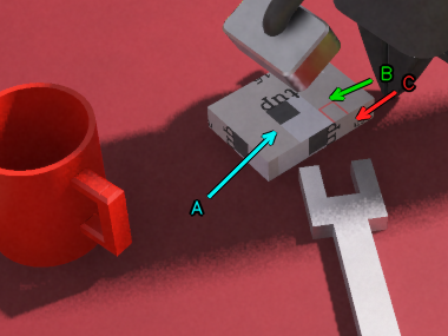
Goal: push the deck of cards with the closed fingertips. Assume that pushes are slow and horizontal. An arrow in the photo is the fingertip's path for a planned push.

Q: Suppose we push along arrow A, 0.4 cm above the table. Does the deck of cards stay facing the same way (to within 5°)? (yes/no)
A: yes
